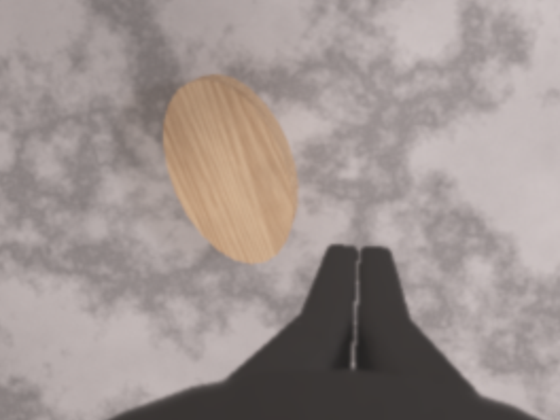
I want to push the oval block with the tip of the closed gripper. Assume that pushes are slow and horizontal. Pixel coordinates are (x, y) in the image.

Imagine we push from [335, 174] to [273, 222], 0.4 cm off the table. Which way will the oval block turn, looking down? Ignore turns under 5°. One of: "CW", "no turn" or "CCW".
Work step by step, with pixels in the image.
In the image, it goes mostly left.
The center of mass is at [233, 167]. Projected to the push's height, it's at [236, 163].
The push's line passes below the center of mass.
Pushing left, below the center of mass, turns it clockwise.
Answer: CW
